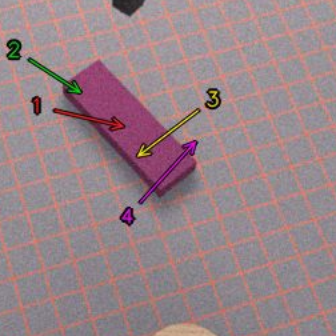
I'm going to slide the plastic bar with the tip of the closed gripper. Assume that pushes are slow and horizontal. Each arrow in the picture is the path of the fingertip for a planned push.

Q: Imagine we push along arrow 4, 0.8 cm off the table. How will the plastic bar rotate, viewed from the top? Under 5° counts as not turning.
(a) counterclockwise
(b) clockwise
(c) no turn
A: a
